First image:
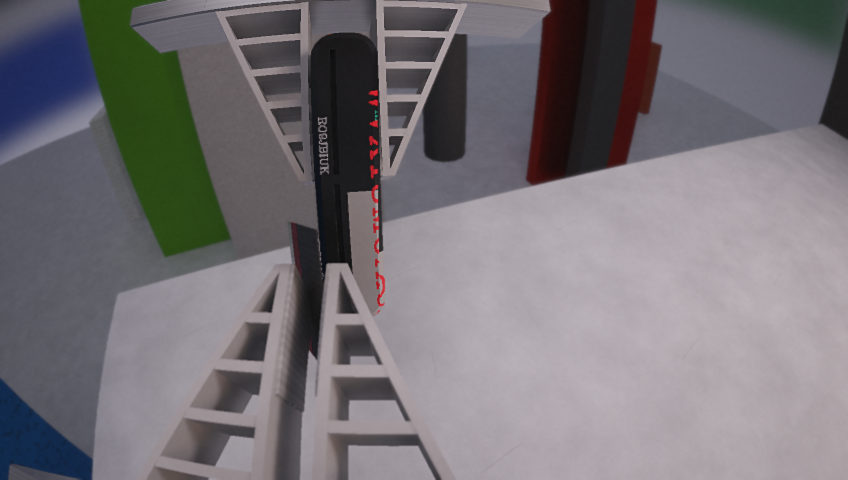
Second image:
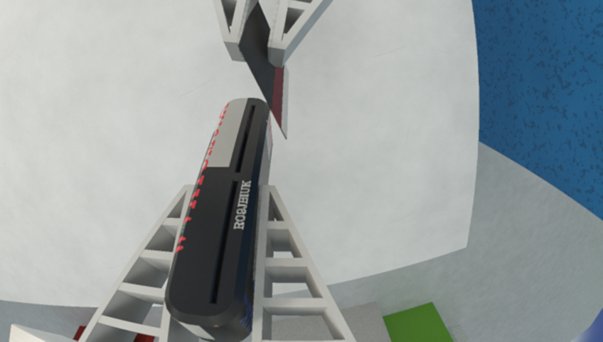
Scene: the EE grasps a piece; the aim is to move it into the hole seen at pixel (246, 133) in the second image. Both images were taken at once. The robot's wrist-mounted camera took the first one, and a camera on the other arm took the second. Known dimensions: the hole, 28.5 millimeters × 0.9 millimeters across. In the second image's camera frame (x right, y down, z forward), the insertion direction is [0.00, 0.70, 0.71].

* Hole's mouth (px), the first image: (340, 245)
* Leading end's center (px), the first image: (295, 283)
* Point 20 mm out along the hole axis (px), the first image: (342, 275)
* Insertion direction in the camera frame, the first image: [-0.21, -0.27, 0.94]
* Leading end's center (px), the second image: (287, 101)
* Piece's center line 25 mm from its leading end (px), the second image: (250, 20)
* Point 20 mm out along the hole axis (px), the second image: (236, 65)
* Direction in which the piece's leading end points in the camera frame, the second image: [0.29, 0.57, 0.77]
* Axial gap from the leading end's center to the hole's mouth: 6.2 mm
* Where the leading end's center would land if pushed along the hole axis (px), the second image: (288, 120)
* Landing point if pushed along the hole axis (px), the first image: (297, 273)
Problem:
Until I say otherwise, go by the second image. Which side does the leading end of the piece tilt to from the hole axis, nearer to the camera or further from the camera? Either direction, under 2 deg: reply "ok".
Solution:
Further
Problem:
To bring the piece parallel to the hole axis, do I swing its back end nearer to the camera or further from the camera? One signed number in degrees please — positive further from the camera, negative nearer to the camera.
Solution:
5.8
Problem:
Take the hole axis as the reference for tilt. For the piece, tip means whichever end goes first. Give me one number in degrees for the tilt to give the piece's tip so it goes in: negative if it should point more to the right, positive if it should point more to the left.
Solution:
+18.1°
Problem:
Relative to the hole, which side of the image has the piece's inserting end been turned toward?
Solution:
Right
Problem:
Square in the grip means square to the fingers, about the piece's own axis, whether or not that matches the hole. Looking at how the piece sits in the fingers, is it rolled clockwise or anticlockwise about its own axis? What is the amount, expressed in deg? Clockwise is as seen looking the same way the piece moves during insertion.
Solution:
Anticlockwise, 3.6 deg
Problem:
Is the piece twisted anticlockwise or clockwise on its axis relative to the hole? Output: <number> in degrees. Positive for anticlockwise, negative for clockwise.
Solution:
0.0
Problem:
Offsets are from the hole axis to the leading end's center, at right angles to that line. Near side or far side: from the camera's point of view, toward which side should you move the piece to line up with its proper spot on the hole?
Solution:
Near side
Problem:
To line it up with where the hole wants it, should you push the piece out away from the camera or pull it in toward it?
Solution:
Pull in
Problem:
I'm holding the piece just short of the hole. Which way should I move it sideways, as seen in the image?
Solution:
Left.
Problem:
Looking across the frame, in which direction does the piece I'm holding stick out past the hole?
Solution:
To the right.
